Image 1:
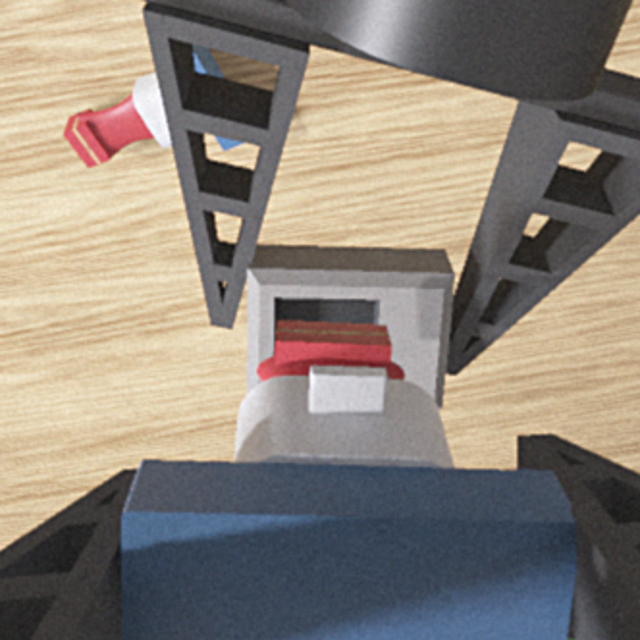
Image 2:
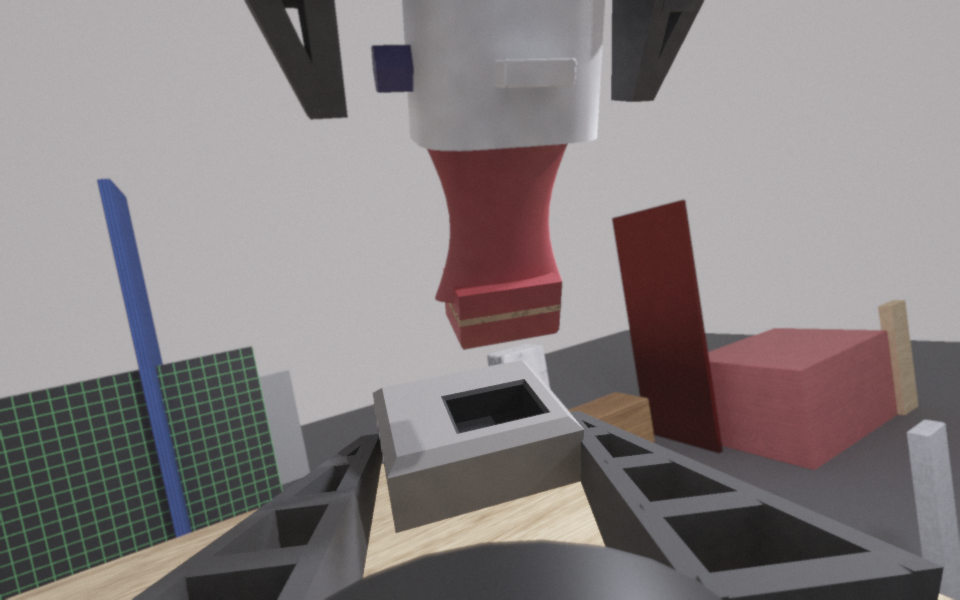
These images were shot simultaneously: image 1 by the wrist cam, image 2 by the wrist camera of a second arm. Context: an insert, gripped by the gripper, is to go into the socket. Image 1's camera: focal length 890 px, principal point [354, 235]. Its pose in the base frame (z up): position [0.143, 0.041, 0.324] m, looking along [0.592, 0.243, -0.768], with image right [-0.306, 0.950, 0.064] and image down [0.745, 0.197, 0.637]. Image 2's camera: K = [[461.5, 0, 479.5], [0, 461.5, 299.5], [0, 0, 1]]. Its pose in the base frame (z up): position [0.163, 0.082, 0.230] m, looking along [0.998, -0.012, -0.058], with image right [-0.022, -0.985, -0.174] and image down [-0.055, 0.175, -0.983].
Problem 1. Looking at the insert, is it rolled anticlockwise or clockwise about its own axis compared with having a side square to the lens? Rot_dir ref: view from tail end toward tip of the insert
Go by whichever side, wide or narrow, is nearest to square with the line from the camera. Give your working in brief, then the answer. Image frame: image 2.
Across its tip, its midline runs from [455, 333] to [543, 318]
Square to the camera, that would run from [454, 325] to [546, 325]
So it's rolled about 18° anticlockwise
Final answer: anticlockwise
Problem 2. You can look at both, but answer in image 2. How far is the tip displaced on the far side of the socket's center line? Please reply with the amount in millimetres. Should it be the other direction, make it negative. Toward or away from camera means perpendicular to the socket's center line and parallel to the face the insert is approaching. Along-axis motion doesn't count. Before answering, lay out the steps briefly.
Image 2: tip at [500, 325], socket at [493, 404]
Image 1: tip at [329, 355], socket at [326, 332]
Let g be the gap along the axis, d the offset away from image 2's camera, and s the offset to the right in image 2
s ≈ 2.0 mm
In image 2 it looks 14.5 mm out along the axis: 0.83 g + 0.56 d - 0.01 s = 14.5
In image 1 it looks 4.0 mm out along the axis: 0.45 g + 0.83 d - 0.34 s = 4.0
Solving: g = 21.6 mm, d = -6.1 mm
Final answer: -6.1
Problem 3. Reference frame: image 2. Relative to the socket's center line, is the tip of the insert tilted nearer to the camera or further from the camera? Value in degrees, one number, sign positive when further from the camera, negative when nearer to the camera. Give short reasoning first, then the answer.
If it were straight, the insert would be seen about 65° from end-on
It's seen about 60° from end-on
Its tail end leans 65 - 60 = 5° nearer to the camera, so its tip points further from the camera
Final answer: 5
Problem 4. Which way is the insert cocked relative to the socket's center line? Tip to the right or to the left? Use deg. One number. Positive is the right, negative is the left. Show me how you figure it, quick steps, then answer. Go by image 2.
Tip at [500, 325]
50 mm back along its center line: [500, 20]
If it were straight, that would be at [490, 25]
The difference has a component of 9.1 px to the right
At about 6.83 px/mm, that's 9.1 / 6.83 = 1.3 mm
Its tail end leans asin(1.3 / 50) = 1° that way, so its tip points to the left
Final answer: -1
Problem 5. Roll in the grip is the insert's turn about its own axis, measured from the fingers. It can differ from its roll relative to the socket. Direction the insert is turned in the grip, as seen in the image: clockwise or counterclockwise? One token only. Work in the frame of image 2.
clockwise
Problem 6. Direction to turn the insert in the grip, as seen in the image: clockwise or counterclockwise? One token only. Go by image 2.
counterclockwise
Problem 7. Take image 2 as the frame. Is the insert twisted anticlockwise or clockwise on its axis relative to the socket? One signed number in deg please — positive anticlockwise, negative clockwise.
-1
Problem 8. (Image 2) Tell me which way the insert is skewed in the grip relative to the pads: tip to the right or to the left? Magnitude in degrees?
0°
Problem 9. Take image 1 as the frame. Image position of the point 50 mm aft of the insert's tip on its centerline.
[343, 515]
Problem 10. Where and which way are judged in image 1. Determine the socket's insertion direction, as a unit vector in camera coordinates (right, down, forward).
[-0.05, -0.35, 0.94]
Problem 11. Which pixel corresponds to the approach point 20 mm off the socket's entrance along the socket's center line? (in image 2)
[490, 321]
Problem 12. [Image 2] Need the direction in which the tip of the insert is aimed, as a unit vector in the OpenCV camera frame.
[0.02, 0.89, 0.46]
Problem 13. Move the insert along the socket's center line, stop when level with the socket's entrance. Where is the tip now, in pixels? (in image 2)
[503, 420]
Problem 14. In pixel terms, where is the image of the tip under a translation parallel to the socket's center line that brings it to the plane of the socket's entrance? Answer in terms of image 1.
[327, 302]
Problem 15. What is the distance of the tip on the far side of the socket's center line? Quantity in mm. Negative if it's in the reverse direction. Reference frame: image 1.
-6.4
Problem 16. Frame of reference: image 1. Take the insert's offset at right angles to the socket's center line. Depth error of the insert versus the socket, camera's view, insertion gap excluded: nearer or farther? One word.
nearer
